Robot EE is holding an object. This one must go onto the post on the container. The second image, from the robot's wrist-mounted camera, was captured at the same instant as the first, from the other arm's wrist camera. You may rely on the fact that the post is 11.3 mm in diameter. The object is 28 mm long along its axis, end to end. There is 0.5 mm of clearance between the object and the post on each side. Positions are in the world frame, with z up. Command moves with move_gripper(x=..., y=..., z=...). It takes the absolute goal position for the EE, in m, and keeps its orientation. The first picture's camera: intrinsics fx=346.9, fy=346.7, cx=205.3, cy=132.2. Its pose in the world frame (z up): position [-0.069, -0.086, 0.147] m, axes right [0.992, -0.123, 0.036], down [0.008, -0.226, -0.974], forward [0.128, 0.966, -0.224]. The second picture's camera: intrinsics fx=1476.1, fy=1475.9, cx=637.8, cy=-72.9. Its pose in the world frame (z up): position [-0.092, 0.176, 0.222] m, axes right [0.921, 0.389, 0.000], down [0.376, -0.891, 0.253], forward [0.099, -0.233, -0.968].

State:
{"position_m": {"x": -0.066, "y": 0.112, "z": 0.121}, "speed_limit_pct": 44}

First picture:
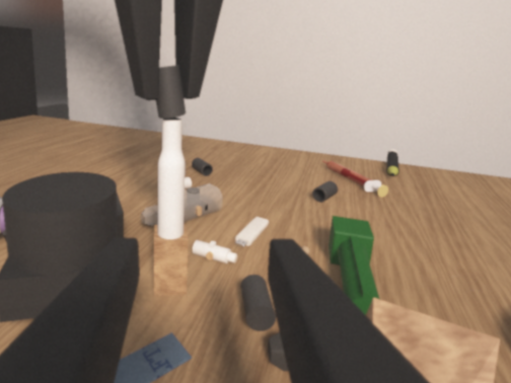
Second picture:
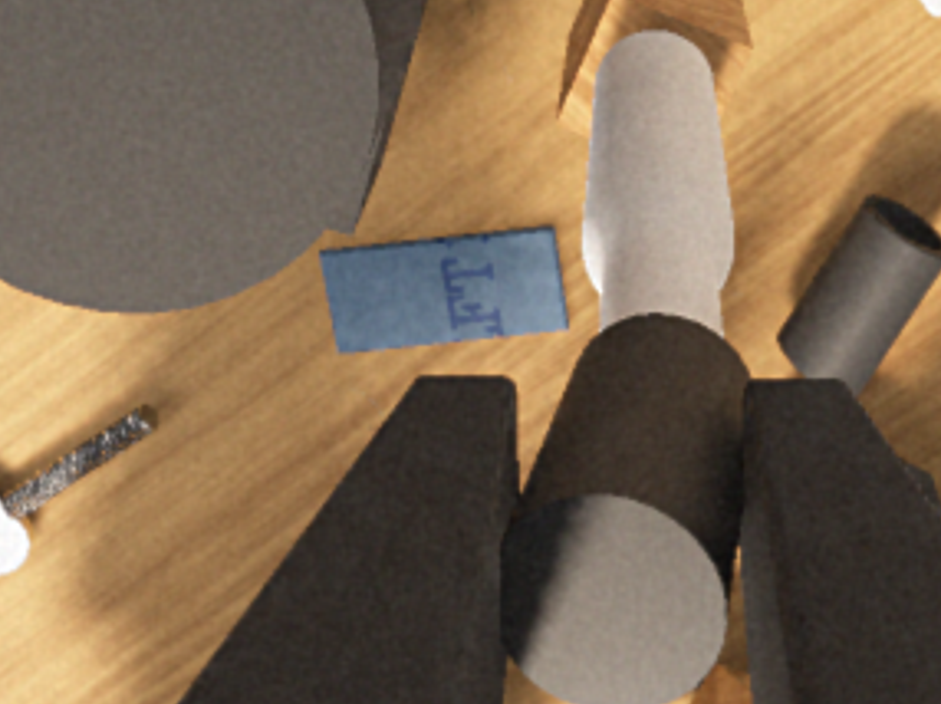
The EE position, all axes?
{"x": -0.066, "y": 0.112, "z": 0.121}
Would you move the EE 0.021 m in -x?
move_gripper(x=-0.087, y=0.112, z=0.121)
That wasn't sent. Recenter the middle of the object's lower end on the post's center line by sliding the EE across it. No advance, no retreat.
move_gripper(x=-0.066, y=0.112, z=0.121)
